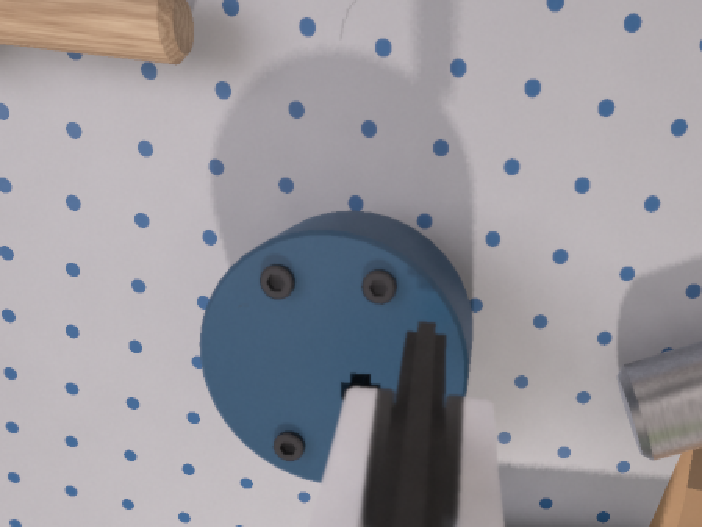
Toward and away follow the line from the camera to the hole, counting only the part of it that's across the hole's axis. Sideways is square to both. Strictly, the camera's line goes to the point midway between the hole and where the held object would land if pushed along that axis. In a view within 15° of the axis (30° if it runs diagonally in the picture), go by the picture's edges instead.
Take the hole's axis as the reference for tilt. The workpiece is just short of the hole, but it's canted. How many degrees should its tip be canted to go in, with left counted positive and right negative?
-5°

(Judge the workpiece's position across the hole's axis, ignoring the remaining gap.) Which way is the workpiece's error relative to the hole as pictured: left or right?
Right

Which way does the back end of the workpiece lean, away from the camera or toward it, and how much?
Away from the camera, 2 degrees.

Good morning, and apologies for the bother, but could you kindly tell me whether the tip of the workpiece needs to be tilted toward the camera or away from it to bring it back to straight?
Away

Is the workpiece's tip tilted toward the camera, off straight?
Yes.

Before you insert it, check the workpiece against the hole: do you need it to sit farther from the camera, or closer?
Farther

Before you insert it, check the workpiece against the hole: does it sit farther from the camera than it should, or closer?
Closer
